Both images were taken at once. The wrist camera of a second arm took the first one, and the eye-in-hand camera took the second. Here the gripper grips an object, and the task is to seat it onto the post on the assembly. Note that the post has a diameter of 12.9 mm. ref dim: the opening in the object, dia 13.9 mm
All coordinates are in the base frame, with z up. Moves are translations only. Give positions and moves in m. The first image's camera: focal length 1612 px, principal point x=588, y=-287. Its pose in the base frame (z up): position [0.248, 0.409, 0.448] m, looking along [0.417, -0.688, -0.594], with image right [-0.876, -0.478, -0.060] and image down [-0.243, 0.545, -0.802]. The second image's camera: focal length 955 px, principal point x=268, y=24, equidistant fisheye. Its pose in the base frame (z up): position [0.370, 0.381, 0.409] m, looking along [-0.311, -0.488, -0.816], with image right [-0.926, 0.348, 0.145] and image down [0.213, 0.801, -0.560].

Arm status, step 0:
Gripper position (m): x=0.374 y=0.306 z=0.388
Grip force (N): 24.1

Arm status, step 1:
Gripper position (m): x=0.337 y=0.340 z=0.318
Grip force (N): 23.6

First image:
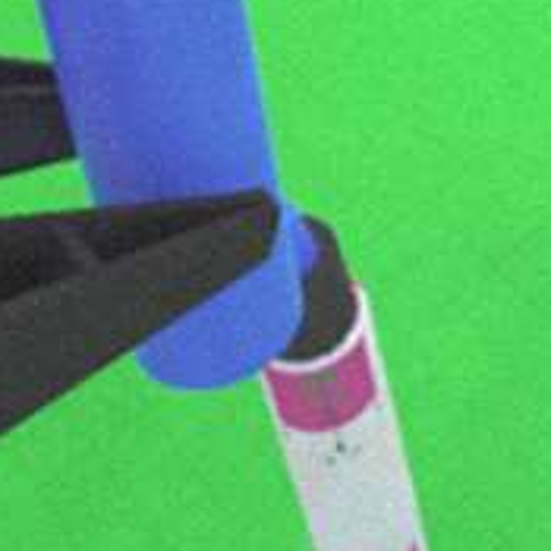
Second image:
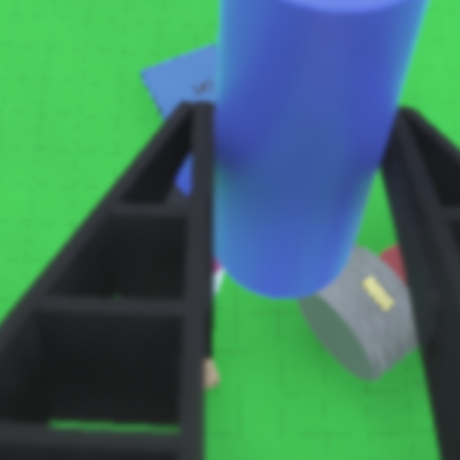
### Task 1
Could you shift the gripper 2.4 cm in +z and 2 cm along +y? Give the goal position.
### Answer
x=0.337 y=0.360 z=0.342

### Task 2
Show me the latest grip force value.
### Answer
23.6 N

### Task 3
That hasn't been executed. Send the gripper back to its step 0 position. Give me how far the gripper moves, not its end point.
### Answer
x=0.037 y=-0.034 z=0.070
